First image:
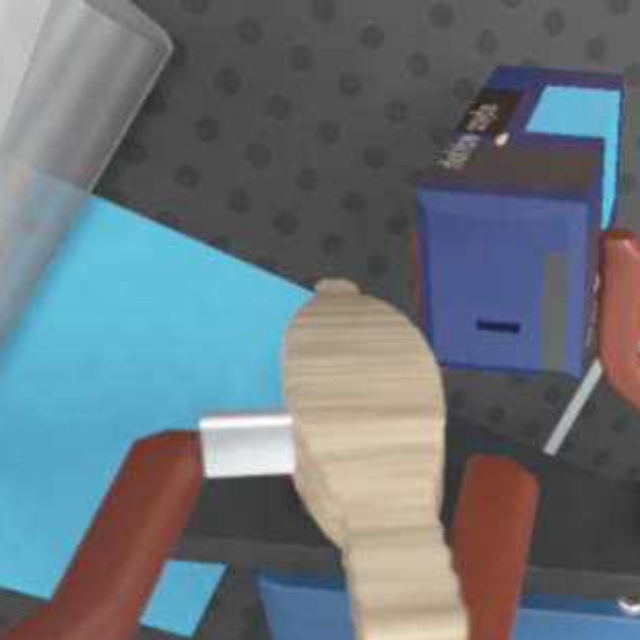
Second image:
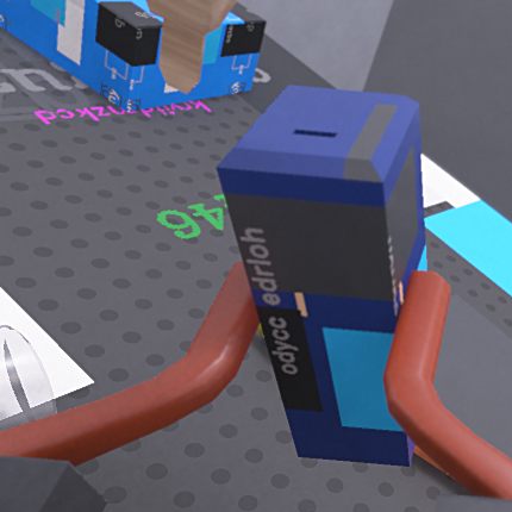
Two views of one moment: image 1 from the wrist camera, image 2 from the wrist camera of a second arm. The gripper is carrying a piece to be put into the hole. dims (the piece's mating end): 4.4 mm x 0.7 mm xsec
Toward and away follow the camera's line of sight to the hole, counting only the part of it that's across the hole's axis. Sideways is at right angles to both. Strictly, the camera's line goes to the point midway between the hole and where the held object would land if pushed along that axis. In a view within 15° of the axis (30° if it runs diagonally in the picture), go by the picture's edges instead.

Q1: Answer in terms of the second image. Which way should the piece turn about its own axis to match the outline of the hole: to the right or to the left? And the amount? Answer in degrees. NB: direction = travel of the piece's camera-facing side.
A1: 4° right

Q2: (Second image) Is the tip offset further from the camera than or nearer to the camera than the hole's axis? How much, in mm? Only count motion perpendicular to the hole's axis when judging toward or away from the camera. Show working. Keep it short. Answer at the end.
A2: The second image: tip at (177, 89), hole at (314, 133)
The first image: tip at (334, 281), hole at (498, 326)
Let g be the gap along the axis, d the offset away from the second image's camera, and s the offset to the right in the second image
s ≈ -13.6 mm
In the second image it looks 6.3 mm out along the axis: 0.9 g + 0.44 d + 0.04 s = 6.3
In the first image it looks 2.0 mm out along the axis: 0.47 g - 0.62 d - 0.64 s = 2.0
Solving: g = 1.7 mm, d = 12.1 mm
Answer: 12.1 mm further

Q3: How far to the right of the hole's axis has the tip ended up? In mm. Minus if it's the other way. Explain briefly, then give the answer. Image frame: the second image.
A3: Tip at (177, 89), hole at (314, 133)
Gap along the axis ≈ 1.7 mm
Pushed straight in, it lands at (182, 102)
Its miss has a component of 123.2 px to the left
Scale that way ≈ 9.07 px/mm
Offset = 123.2 / 9.07 = 13.6 mm
Answer: -13.6

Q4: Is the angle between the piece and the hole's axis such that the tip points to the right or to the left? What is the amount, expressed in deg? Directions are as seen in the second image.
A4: 19° left

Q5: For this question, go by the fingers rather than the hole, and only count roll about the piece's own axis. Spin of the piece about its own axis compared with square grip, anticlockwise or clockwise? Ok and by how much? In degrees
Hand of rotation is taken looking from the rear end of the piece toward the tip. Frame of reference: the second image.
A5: 4° clockwise

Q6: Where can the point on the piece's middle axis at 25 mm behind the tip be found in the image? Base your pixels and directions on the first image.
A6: (357, 387)

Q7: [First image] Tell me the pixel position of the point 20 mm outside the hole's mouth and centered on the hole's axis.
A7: (464, 417)

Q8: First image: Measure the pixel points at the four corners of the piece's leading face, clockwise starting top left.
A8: (322, 279), (345, 279), (345, 282), (323, 282)

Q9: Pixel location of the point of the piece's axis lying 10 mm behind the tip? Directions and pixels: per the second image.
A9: (186, 8)

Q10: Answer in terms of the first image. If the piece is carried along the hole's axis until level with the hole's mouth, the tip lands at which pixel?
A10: (339, 274)

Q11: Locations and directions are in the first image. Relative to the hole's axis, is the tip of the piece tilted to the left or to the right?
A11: left
